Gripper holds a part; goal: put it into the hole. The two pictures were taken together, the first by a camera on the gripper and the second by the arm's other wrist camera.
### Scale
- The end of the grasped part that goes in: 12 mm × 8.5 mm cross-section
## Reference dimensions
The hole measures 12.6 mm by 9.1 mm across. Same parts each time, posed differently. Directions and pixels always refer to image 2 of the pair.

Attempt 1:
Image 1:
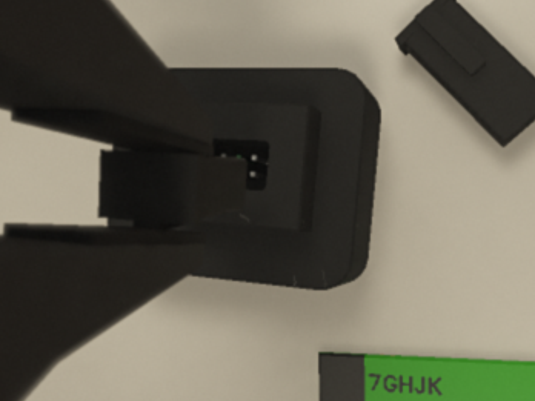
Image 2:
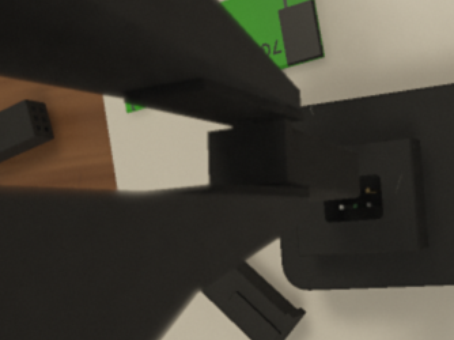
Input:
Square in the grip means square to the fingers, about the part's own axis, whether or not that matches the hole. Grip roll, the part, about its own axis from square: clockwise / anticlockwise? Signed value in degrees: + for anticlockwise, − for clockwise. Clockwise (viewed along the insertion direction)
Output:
0
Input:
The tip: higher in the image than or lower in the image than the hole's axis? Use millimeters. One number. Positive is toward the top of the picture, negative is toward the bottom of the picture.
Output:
4
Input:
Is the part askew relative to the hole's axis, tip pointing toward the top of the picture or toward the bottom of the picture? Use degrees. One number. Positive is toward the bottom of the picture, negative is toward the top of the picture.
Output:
4
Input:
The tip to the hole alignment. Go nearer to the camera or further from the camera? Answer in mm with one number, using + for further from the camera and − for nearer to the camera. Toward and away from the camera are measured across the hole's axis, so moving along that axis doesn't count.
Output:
-1
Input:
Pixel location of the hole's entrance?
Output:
(352, 198)
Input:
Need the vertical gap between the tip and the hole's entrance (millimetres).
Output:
12

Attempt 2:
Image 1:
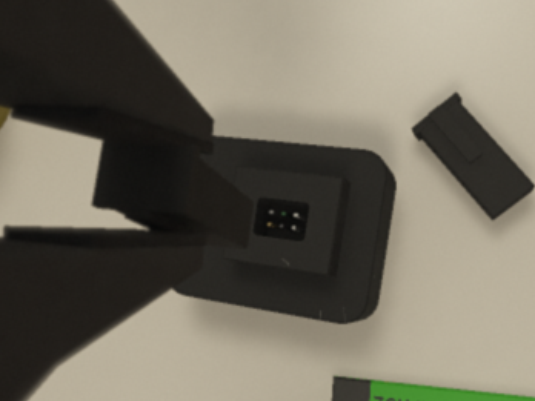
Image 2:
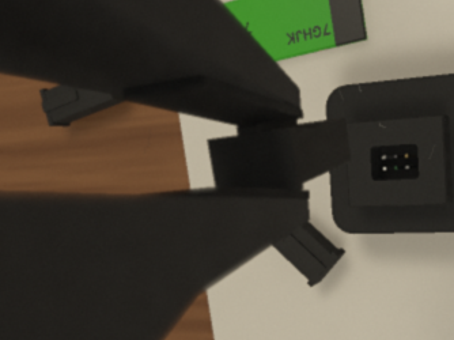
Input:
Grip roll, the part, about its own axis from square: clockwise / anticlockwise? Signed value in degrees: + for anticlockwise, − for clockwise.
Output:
0
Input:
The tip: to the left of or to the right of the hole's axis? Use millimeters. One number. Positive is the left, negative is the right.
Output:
3
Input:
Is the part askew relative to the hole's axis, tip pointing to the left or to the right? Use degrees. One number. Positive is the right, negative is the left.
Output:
-1
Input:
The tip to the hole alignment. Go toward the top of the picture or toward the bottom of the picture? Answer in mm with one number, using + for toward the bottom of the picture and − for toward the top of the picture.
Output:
5
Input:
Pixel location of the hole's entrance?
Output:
(394, 162)
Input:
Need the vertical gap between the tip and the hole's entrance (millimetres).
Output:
48
